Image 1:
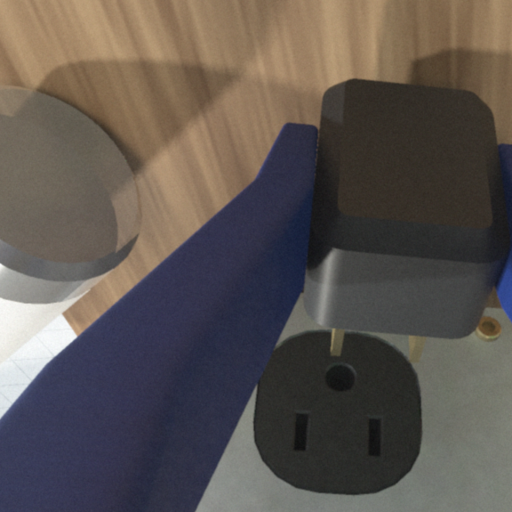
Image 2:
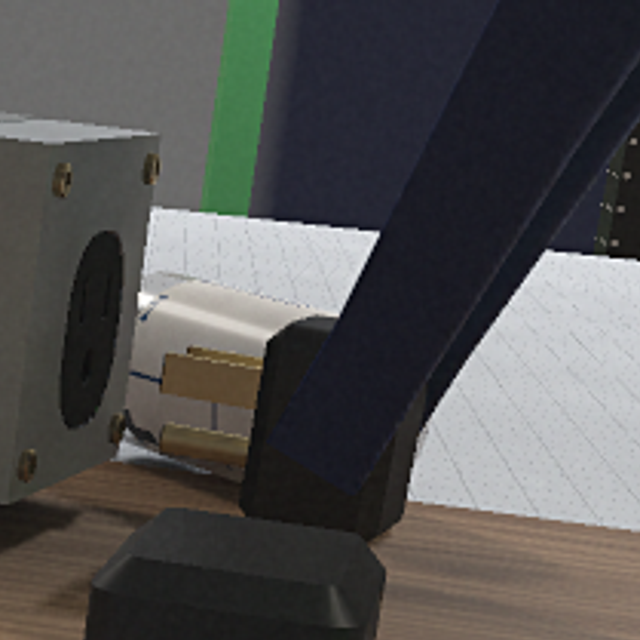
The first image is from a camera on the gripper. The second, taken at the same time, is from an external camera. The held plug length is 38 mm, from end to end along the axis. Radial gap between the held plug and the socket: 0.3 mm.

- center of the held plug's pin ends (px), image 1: (375, 318)
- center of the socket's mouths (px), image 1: (339, 406)
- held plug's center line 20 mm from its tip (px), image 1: (392, 240)
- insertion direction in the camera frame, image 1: [-0.09, 0.64, 0.77]
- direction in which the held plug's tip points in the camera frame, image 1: [-0.10, 0.65, 0.75]
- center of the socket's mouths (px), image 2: (92, 330)
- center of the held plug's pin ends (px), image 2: (168, 400)
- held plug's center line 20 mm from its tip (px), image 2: (290, 422)
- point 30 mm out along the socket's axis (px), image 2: (272, 357)
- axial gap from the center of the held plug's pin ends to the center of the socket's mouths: 15.4 mm
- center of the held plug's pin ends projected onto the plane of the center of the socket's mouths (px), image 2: (77, 386)
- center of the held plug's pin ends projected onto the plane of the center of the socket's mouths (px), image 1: (364, 365)
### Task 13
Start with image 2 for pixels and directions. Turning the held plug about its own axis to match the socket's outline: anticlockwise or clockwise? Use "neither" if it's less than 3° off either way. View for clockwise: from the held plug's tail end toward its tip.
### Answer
neither
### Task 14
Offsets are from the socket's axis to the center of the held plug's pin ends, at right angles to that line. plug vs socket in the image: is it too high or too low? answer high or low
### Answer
low
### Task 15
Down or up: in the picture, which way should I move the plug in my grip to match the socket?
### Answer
up
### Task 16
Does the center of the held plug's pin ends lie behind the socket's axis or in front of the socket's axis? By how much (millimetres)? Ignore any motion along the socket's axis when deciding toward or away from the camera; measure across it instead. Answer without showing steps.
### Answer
3.2 mm in front
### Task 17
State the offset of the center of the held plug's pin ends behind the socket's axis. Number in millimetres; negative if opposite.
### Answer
-3.2
